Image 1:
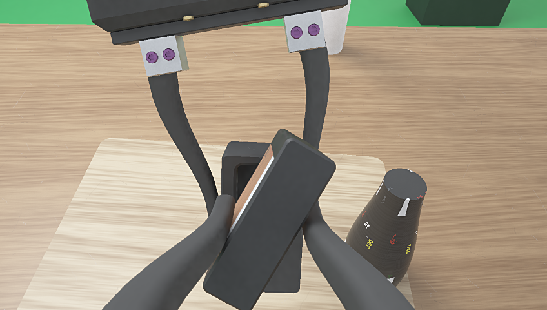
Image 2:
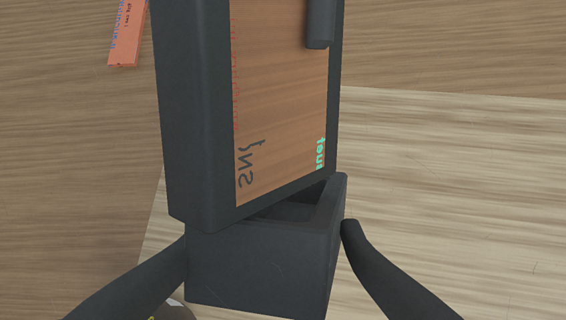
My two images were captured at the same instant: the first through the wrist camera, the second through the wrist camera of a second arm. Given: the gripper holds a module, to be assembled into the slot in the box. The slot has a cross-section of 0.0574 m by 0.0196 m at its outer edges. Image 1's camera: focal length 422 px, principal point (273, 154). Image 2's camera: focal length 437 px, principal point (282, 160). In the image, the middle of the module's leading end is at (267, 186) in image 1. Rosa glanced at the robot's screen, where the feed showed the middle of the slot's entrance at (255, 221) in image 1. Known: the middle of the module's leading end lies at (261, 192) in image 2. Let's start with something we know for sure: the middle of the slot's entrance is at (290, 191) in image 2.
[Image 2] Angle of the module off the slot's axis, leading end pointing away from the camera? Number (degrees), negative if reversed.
9
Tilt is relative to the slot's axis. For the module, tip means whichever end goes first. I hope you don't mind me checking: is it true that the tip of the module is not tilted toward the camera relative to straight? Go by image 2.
Yes
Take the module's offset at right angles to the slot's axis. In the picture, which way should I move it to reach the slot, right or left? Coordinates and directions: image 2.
right
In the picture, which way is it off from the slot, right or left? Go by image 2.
left
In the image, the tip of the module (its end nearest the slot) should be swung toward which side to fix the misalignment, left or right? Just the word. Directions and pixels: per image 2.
left
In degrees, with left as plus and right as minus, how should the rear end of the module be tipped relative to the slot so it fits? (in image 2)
-3°
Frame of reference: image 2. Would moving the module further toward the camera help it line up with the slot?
No
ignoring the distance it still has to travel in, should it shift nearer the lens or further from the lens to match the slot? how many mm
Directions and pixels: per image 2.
further from the lens, 18 mm
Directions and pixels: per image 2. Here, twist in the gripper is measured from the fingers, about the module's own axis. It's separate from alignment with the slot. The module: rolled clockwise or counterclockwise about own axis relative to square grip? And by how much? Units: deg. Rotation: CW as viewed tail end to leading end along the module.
Clockwise, 28 degrees
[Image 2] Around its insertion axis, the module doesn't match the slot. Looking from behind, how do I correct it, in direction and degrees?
Counter-clockwise by 28°
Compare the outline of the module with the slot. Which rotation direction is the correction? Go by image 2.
Counterclockwise
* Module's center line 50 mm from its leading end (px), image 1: (267, 211)
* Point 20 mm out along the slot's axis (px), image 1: (253, 239)
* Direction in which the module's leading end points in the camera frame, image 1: [-0.02, -0.10, 0.99]
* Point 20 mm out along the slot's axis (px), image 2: (294, 133)
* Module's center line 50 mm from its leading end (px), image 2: (259, 14)
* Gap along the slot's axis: 4 mm
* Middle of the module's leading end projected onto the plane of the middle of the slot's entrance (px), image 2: (261, 206)
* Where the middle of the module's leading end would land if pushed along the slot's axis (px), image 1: (267, 183)
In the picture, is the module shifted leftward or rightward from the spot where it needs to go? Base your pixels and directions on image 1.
It's shifted rightward.
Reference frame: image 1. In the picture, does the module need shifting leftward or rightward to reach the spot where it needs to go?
It needs shifting leftward.
